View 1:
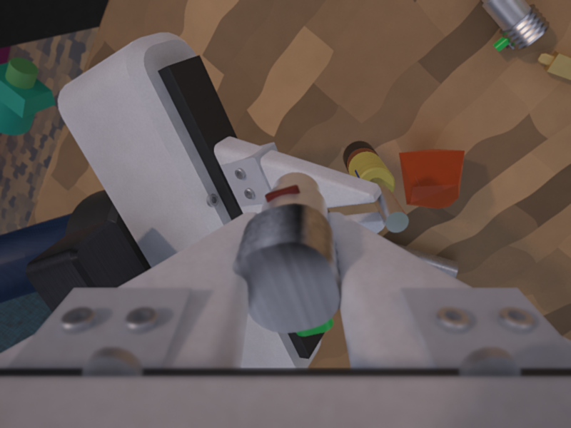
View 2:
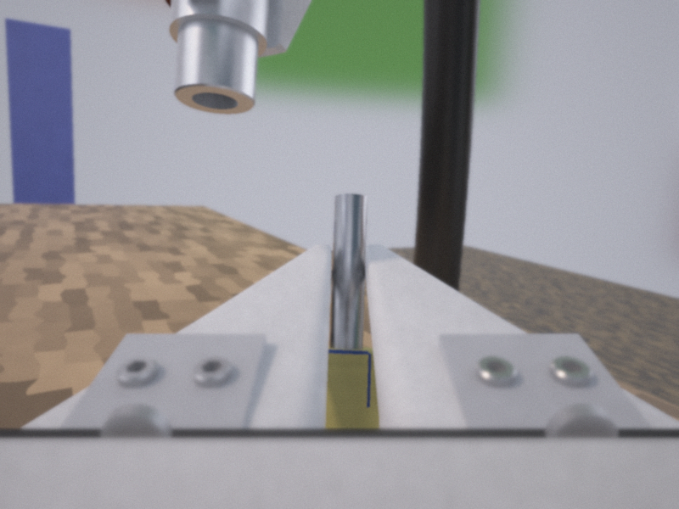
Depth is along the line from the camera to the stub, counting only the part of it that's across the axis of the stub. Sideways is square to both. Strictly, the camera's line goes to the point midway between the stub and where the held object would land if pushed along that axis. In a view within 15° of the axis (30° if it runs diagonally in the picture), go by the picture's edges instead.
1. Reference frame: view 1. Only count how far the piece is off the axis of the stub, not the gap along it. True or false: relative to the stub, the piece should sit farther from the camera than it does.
True
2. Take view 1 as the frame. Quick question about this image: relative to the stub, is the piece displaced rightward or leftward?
It's displaced leftward.
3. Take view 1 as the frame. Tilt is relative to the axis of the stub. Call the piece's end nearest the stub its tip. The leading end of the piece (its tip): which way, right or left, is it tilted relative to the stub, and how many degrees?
Right, 3°
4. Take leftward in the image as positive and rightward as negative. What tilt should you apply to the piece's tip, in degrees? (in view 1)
3°
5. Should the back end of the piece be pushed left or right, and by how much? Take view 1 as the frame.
Right, 3°
